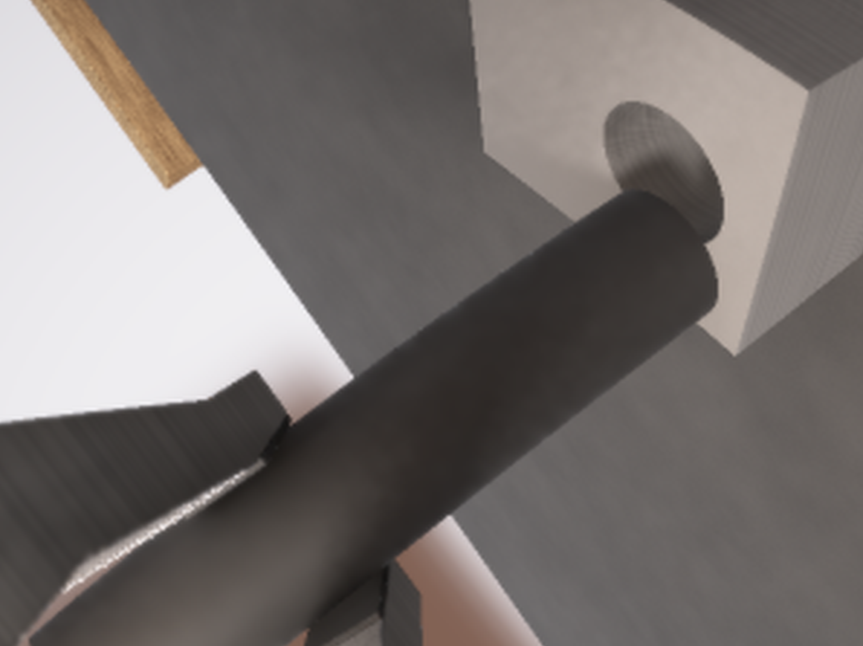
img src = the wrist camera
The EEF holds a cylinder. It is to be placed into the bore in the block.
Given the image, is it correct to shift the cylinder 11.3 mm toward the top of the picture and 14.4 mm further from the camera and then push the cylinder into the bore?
Not yet. That move goes the wrong way. Move the cylinder 11.3 mm toward the top of the picture and 14.4 mm nearer to the camera. Then push it straight in.
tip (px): (662, 254)
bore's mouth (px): (661, 174)
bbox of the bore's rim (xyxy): [603, 101, 724, 245]
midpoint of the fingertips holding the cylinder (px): (305, 508)
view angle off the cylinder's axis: 59 degrees
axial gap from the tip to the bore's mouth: 0.2 mm
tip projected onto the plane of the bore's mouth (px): (663, 253)
